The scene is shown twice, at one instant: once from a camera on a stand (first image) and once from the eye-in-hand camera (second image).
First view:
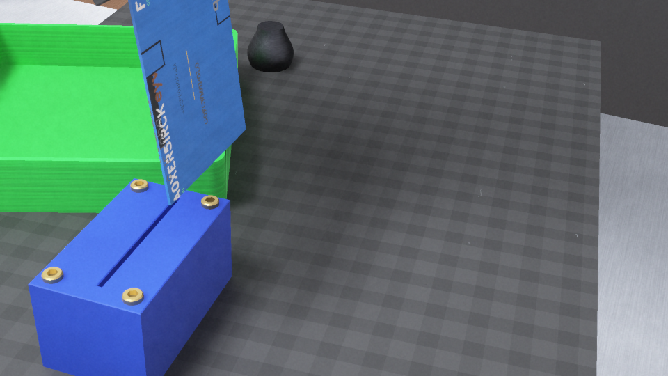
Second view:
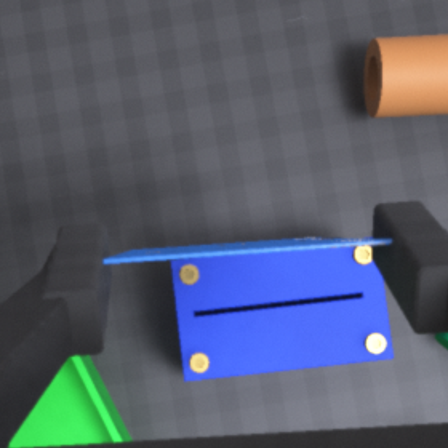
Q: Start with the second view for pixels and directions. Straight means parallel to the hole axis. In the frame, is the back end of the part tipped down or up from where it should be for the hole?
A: down
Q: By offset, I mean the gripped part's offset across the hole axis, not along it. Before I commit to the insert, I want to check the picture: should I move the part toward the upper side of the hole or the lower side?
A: Move it toward the lower side in the picture.
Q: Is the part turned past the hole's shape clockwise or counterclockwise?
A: clockwise
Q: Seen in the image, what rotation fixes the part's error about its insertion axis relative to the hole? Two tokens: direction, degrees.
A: anticlockwise 3
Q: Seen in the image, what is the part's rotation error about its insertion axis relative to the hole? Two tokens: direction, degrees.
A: clockwise 3
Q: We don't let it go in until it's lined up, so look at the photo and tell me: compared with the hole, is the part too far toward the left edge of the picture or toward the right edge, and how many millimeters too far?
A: Toward the left edge, 18.8 mm
